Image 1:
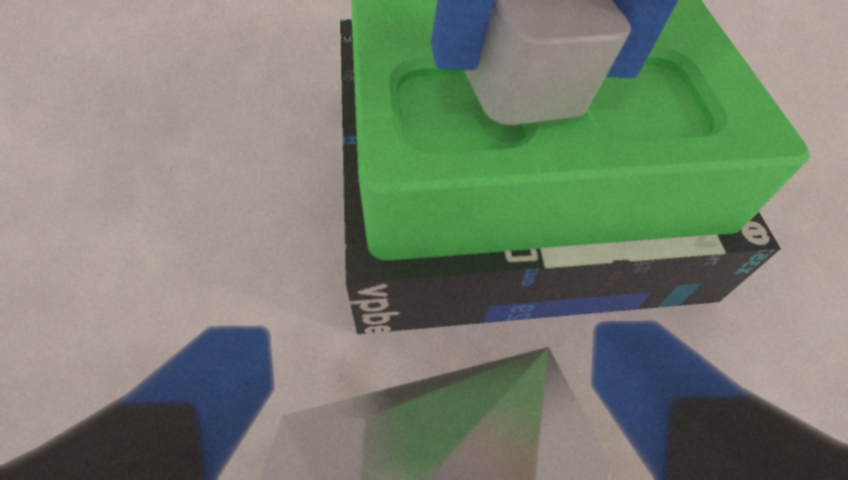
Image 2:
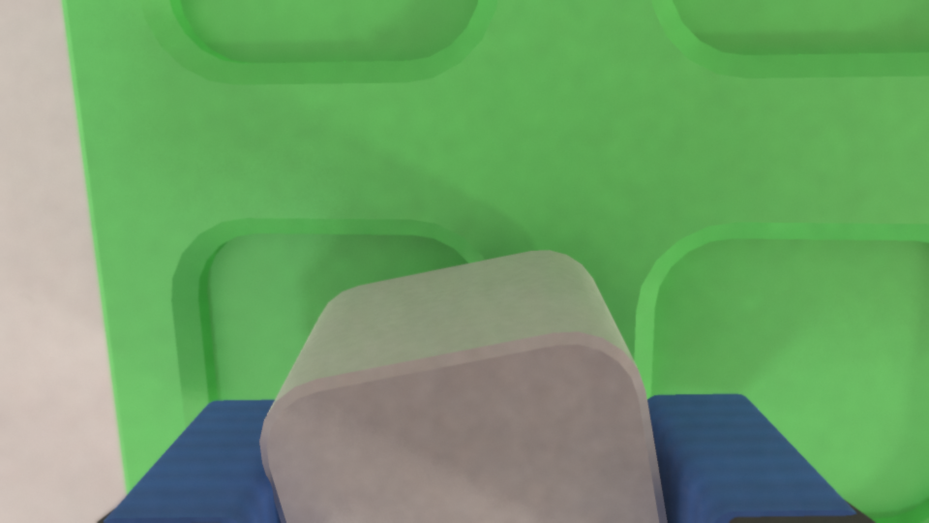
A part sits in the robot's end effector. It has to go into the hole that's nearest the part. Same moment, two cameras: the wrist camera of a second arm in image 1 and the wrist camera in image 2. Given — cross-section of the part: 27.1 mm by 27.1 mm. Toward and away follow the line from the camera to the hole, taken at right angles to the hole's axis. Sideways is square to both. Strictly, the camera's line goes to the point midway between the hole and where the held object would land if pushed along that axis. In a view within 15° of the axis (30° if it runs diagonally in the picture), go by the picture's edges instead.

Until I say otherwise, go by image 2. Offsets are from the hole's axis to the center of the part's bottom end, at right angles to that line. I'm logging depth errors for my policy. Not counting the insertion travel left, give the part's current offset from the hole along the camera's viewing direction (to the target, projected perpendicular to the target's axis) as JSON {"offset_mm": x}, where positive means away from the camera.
{"offset_mm": -7.0}

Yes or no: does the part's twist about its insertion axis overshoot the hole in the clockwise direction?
No

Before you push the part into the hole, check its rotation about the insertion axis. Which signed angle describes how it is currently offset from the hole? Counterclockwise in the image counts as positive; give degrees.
+11°

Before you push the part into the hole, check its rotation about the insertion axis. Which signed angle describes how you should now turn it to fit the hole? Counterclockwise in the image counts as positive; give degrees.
-11°

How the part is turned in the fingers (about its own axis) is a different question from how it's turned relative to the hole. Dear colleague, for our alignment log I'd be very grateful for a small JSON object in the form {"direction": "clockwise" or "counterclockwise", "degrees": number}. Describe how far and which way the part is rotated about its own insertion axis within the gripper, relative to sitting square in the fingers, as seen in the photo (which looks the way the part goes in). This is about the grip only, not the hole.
{"direction": "counterclockwise", "degrees": 11}

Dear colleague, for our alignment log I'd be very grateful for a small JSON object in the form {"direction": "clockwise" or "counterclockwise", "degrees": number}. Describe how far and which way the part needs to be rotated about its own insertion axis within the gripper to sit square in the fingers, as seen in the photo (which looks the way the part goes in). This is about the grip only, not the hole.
{"direction": "clockwise", "degrees": 11}

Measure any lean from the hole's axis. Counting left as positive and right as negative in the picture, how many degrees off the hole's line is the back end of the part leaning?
-7°

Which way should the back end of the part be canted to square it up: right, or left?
It should be canted left.

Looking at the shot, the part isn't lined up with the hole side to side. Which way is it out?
Right

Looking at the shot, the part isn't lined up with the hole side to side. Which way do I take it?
Left

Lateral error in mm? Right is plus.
13.1 mm
